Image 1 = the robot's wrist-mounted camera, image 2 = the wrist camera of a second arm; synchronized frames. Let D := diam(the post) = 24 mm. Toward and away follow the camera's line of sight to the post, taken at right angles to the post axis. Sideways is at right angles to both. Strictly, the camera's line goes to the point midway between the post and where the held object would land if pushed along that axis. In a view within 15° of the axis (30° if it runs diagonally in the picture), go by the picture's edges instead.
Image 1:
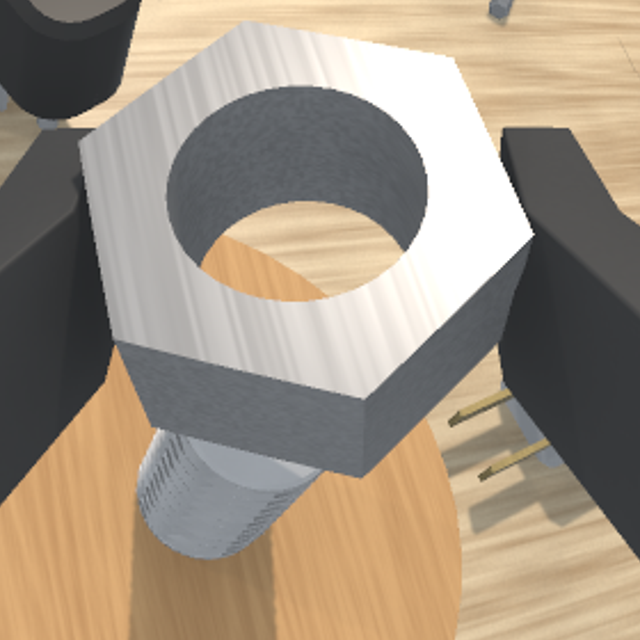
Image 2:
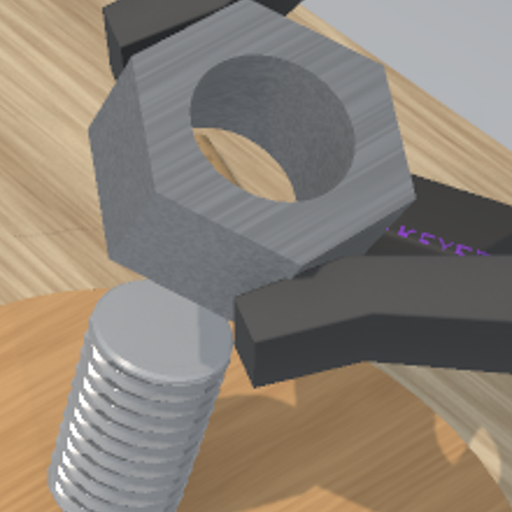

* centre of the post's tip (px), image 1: (264, 408)
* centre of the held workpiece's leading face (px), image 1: (304, 293)
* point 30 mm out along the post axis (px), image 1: (331, 311)
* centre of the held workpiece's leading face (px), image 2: (219, 197)
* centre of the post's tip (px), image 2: (163, 326)
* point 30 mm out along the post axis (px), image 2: (205, 191)
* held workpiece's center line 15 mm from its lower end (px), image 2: (258, 146)
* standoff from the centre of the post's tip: 32.4 mm
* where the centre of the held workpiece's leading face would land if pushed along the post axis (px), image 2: (172, 343)
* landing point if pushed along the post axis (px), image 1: (236, 402)
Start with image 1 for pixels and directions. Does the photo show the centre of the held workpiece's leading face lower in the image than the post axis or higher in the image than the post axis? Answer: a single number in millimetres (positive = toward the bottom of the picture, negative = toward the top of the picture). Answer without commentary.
-0.4
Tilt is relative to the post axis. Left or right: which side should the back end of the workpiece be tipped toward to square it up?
Right
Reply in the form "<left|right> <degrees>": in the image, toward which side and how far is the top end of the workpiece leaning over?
left 18.5
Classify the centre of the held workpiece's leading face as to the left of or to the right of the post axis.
left
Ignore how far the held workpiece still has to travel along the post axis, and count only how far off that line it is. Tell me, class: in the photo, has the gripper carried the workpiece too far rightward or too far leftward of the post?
It has carried it too far leftward.
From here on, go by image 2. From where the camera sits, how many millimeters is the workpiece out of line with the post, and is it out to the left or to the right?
2.2 mm, to the right
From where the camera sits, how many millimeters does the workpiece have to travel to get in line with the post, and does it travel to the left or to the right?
2.2 mm, to the left
